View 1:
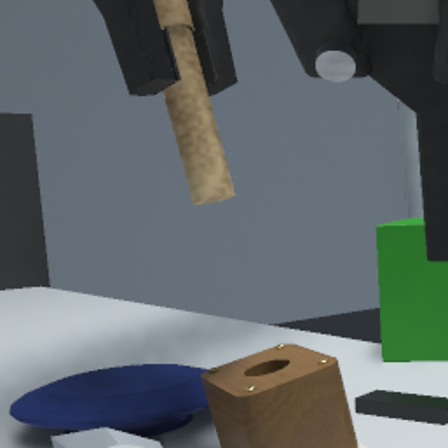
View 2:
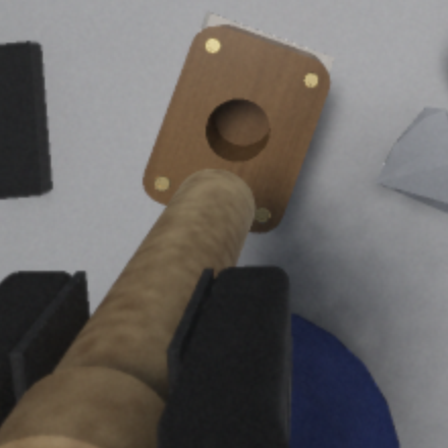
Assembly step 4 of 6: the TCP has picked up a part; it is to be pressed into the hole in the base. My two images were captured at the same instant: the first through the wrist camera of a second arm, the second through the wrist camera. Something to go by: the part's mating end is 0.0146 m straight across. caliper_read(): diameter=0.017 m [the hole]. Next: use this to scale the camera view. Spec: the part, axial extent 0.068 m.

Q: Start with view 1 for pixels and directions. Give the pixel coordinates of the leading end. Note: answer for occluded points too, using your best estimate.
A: [214, 199]
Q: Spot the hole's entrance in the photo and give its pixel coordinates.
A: [266, 367]
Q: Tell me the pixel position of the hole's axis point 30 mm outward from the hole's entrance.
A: [245, 287]
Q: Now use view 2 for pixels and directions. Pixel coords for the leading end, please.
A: [214, 206]
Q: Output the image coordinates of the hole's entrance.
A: [238, 130]
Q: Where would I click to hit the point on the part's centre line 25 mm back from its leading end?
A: [178, 276]
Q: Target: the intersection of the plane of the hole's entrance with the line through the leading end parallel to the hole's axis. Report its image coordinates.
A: [238, 145]
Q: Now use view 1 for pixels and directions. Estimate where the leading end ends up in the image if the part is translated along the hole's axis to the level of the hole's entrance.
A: [259, 367]
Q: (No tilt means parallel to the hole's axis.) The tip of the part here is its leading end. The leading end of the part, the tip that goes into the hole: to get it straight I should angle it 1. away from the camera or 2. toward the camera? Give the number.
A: 1
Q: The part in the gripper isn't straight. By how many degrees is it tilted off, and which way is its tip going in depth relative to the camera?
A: 10.5°, tip toward the camera
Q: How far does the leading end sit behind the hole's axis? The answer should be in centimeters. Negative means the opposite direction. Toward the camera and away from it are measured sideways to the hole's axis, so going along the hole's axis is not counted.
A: 0.31
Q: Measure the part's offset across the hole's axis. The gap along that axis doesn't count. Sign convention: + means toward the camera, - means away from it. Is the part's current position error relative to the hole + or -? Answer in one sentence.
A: The error is -.
